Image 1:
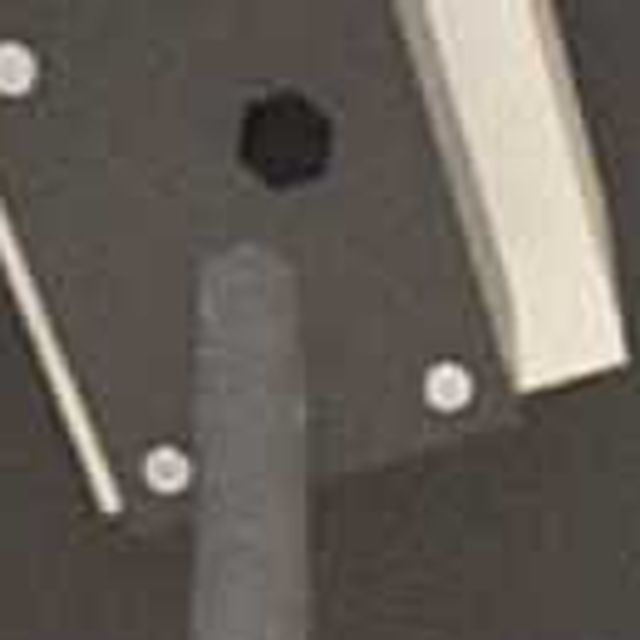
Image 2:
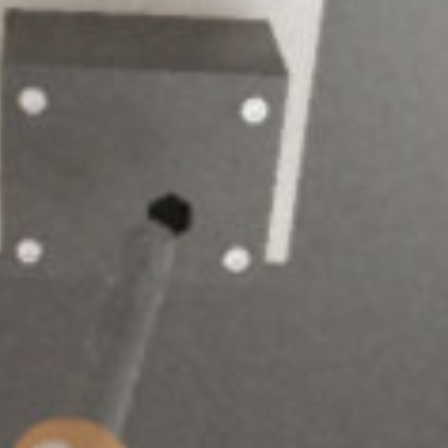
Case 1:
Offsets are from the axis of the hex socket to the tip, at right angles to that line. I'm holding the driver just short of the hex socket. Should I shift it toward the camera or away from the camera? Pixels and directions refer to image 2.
I should shift it away from the camera.

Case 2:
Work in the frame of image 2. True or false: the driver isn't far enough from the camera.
True

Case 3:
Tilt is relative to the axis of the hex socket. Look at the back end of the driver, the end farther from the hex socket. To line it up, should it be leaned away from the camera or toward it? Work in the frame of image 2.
Away

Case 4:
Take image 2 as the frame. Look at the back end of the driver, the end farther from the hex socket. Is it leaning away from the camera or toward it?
Toward it

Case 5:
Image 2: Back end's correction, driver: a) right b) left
a

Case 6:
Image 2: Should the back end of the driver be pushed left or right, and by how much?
Right, 10.6°

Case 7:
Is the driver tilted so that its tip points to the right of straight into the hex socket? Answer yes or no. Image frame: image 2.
yes

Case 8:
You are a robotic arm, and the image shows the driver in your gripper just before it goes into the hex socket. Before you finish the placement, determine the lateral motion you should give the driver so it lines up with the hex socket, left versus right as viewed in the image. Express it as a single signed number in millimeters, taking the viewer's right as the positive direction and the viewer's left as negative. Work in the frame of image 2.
+3.6 mm

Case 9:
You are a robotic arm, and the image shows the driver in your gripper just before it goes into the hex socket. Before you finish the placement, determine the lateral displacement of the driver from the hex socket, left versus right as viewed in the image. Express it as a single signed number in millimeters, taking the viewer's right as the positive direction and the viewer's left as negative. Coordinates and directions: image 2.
-3.6 mm

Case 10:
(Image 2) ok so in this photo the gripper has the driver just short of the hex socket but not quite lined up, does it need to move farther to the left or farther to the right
farther to the right
